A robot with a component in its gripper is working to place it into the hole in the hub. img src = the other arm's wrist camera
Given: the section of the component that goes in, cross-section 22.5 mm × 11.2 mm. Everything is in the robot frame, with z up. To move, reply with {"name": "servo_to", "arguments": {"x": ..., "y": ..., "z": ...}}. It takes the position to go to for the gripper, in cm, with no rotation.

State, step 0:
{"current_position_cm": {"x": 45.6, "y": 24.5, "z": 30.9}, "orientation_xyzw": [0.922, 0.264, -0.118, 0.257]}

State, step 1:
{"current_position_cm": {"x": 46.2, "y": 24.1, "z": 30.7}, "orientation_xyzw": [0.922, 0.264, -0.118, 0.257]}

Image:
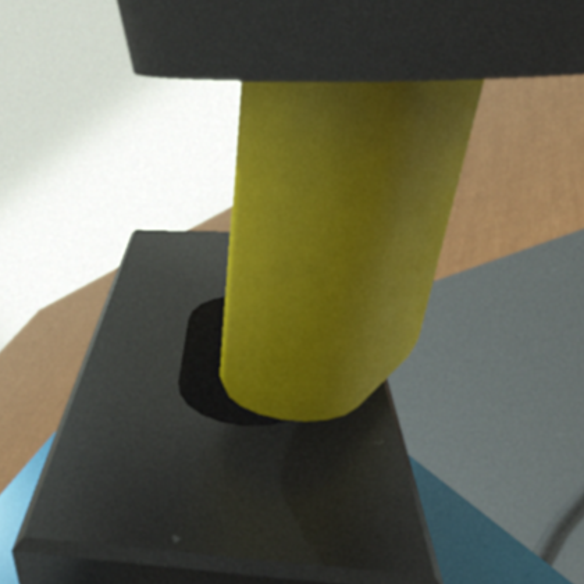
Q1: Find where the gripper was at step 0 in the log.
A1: {"x": 45.6, "y": 24.5, "z": 30.9}
